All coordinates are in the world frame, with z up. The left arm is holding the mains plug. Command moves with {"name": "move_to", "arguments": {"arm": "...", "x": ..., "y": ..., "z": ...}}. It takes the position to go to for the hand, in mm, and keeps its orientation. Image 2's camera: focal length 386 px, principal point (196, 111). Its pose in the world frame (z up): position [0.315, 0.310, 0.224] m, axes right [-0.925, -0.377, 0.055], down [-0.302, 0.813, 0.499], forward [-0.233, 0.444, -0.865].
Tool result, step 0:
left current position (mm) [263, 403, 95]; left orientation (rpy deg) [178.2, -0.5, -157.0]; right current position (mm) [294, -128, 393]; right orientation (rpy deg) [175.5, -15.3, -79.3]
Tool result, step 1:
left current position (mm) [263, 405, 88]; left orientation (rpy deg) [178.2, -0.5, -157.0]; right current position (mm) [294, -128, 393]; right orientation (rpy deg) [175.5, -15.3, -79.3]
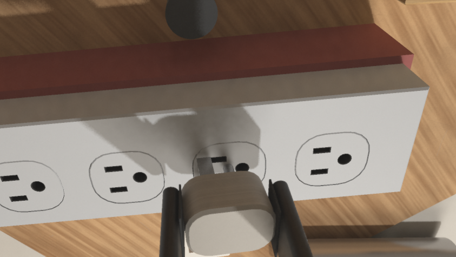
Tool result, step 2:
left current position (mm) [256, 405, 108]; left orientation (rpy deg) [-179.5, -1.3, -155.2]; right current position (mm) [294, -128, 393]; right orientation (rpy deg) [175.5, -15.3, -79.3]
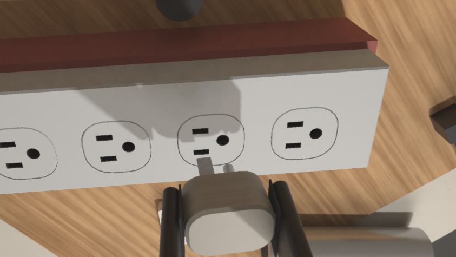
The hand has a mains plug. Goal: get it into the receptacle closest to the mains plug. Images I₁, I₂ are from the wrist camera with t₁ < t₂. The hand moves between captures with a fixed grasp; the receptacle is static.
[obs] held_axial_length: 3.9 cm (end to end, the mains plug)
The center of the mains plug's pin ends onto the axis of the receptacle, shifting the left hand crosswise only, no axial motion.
{"name": "move_to", "arguments": {"arm": "left", "x": 256, "y": 404, "z": 108}}
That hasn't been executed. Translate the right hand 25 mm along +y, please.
{"name": "move_to", "arguments": {"arm": "right", "x": 294, "y": -103, "z": 393}}
